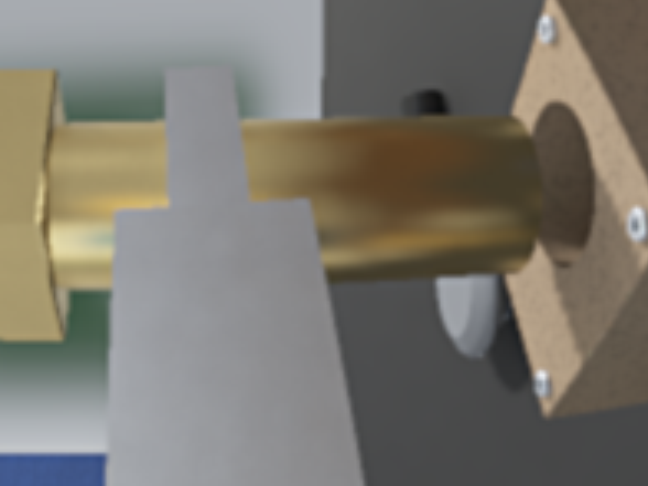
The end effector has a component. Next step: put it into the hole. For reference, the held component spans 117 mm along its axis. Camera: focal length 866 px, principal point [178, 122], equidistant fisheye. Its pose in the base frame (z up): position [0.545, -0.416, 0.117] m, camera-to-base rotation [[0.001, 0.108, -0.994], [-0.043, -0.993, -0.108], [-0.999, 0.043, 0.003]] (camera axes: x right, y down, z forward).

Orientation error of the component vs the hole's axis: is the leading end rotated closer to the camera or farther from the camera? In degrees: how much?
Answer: Farther, 1°
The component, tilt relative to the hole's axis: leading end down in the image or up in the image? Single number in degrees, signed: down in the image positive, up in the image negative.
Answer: 1
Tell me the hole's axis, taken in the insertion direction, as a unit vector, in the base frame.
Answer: [0.00, 0.00, -1.00]
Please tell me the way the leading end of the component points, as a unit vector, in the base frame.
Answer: [-0.01, -0.02, -1.00]
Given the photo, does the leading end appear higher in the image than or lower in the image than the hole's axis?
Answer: Lower
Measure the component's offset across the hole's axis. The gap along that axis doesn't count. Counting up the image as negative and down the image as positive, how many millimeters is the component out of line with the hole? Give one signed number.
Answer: +1.3 mm
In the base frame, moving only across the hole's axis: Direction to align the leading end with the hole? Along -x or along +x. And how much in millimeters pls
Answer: -x, 0.7 mm
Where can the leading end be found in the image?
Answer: [510, 194]
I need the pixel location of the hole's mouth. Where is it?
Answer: [558, 183]
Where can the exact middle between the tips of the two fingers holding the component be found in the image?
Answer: [202, 173]
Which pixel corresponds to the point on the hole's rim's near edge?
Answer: [595, 180]
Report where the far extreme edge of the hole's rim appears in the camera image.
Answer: [527, 186]
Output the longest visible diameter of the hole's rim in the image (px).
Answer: 167 px
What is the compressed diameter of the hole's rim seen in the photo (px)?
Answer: 68 px
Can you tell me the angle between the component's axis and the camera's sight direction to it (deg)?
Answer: 68°
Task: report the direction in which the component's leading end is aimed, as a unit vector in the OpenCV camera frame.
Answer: [1.00, -0.02, 0.00]
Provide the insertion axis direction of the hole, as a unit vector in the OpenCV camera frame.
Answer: [1.00, -0.04, 0.00]
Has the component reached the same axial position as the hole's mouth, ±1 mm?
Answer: No
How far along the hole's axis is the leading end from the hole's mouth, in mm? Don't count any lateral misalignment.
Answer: 10.5 mm
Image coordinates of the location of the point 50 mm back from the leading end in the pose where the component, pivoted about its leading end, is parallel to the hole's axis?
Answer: [249, 209]
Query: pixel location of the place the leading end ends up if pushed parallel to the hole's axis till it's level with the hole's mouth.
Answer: [559, 190]
